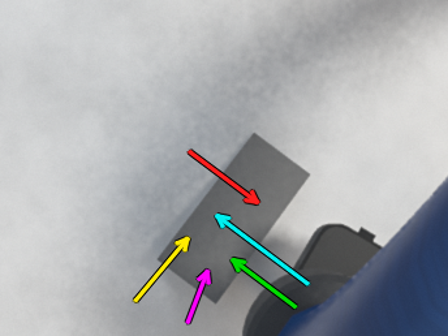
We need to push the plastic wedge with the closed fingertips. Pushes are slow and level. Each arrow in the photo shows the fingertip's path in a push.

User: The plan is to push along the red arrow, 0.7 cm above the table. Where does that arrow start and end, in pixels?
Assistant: From [190, 152] to [257, 202]

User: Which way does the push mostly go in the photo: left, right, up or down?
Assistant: right

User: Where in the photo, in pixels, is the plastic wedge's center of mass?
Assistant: [222, 233]

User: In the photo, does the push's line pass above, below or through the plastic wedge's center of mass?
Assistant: Above it

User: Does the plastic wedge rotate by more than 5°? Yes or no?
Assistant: Yes
